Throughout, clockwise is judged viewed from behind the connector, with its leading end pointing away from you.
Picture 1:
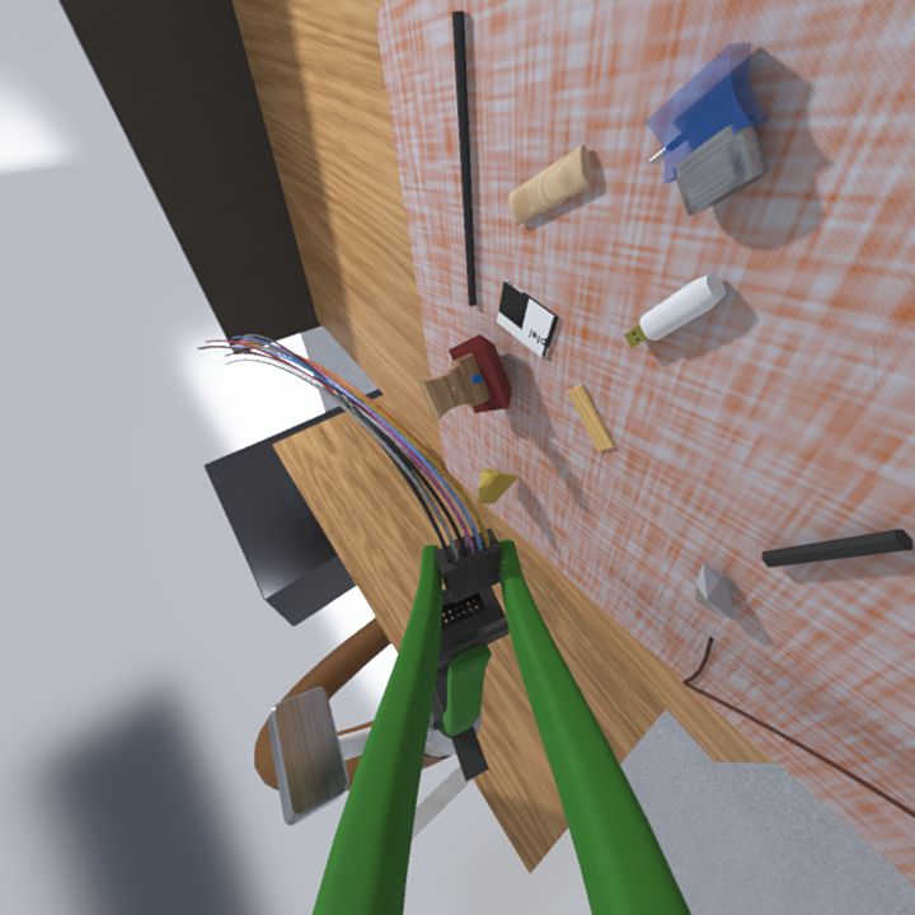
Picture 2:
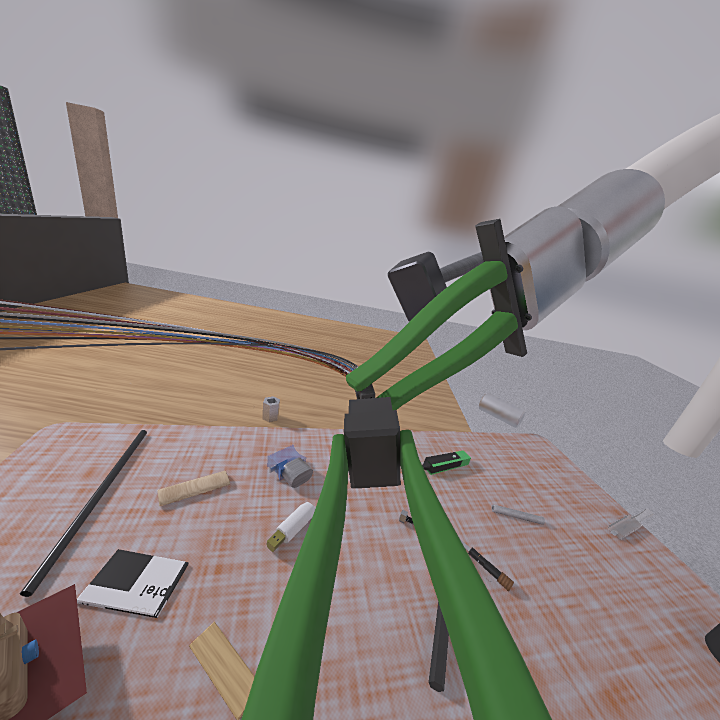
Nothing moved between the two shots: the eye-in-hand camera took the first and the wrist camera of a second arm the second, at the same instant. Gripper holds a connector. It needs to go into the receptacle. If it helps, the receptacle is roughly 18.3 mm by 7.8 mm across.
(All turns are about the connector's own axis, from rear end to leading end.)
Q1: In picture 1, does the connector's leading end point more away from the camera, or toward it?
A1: away
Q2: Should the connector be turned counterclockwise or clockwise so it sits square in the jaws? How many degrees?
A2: clockwise, 20 deg
